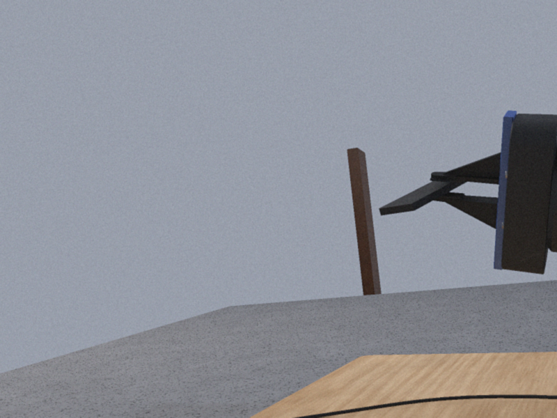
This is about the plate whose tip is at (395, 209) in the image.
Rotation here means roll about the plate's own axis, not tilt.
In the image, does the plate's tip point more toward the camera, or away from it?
Toward
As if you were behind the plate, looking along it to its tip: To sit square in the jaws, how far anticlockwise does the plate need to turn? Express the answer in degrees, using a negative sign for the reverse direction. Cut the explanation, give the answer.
+19
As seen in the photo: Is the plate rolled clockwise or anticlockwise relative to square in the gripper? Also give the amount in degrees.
Anticlockwise, 19°
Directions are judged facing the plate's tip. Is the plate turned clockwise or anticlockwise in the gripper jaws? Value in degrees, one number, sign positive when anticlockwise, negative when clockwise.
+19
